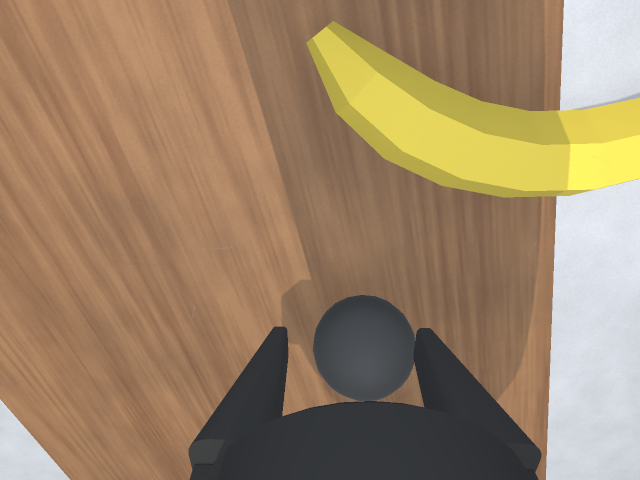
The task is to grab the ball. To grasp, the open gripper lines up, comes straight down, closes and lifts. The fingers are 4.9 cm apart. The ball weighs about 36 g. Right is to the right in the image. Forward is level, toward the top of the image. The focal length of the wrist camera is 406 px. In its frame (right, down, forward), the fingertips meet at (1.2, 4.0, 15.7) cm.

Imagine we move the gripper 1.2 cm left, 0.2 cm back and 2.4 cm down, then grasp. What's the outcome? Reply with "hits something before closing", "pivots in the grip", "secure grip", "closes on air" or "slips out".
hits something before closing

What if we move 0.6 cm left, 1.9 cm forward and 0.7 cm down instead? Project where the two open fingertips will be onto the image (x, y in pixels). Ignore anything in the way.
(271, 290) and (400, 291)
